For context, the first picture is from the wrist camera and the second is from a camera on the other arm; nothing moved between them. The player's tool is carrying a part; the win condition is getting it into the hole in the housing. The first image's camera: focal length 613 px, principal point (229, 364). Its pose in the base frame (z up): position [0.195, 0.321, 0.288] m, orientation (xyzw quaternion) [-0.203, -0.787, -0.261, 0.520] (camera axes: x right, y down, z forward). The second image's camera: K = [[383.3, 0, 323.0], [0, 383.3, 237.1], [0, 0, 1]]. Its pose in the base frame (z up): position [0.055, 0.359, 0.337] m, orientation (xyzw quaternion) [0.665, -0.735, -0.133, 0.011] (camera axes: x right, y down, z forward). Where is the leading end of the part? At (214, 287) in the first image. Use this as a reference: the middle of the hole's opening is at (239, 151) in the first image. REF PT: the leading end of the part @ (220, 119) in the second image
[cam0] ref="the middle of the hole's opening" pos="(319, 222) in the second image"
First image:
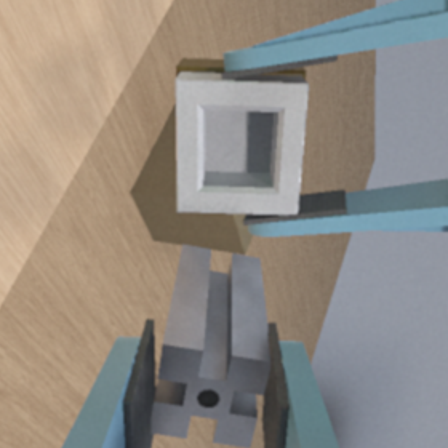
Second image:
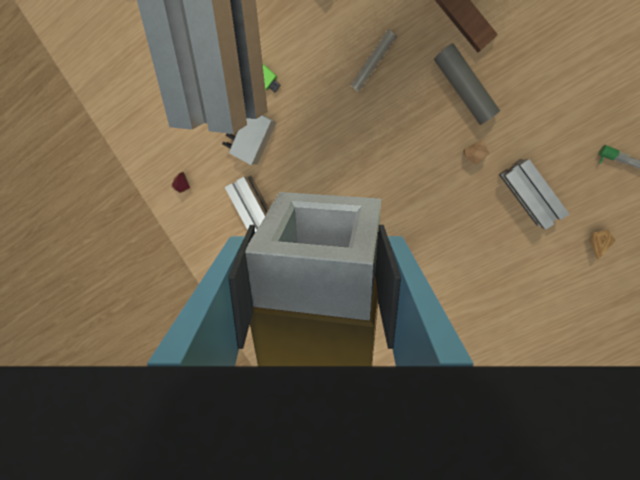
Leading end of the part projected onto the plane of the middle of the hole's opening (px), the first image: (216, 249)
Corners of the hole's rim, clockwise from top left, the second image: (294, 203), (356, 207), (348, 244), (277, 238)
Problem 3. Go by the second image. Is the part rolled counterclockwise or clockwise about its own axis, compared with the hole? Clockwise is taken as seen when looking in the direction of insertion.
Clockwise
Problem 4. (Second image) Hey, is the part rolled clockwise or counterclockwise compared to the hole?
Clockwise
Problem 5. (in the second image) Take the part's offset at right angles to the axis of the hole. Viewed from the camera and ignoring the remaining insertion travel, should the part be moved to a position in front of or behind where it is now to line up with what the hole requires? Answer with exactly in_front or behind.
in_front
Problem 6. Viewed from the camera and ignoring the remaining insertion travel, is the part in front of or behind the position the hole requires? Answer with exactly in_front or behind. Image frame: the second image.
behind
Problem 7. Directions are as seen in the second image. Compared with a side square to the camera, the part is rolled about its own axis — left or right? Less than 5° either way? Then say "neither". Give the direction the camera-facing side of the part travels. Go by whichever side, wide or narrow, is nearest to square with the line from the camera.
Left
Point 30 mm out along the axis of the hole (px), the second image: (315, 124)
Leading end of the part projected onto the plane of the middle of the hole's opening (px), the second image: (236, 206)
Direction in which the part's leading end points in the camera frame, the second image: [0.03, 0.82, 0.57]
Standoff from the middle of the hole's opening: 29 mm
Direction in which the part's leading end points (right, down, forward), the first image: [0.00, -0.50, 0.86]
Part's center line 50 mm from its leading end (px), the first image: (208, 390)
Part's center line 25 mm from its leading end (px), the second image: (203, 19)
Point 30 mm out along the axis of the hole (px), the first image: (241, 177)
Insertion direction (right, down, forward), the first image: [0.00, -0.50, 0.86]
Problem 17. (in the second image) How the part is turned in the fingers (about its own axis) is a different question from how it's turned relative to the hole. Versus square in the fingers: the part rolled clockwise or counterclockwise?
Clockwise
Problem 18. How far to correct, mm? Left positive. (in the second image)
-25 mm
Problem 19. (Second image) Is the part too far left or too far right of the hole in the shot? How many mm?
Left, 25 mm
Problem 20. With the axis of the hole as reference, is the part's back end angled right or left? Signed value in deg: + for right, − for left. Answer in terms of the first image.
0
